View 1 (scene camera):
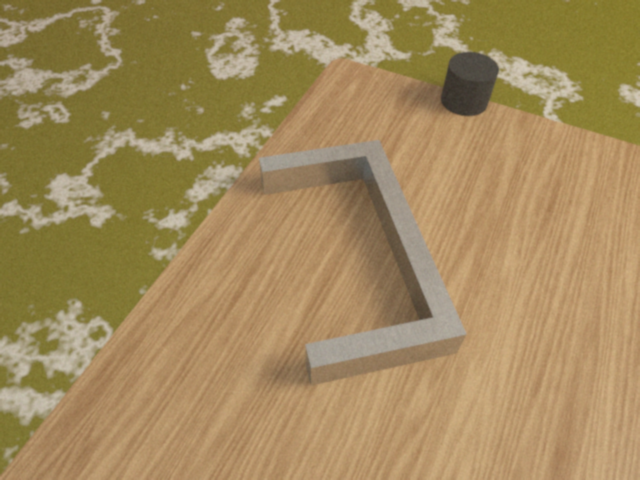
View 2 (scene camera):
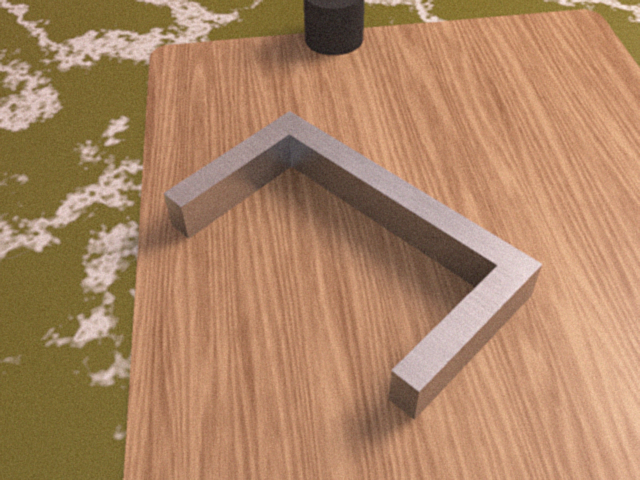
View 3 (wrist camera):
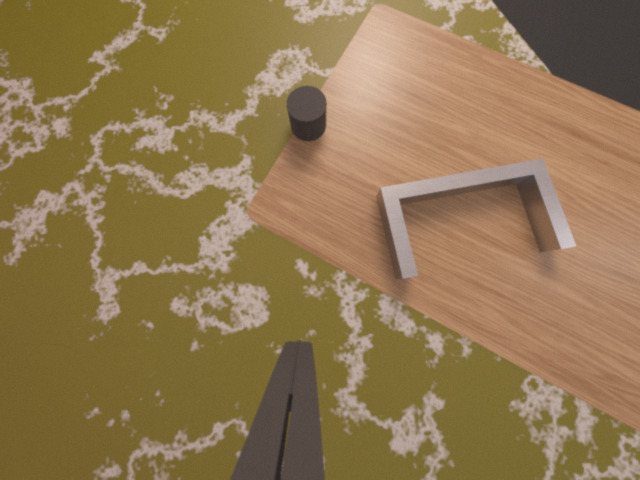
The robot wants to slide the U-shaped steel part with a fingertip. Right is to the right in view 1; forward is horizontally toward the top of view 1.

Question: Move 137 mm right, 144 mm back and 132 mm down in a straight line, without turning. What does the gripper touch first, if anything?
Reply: The U-shaped steel part
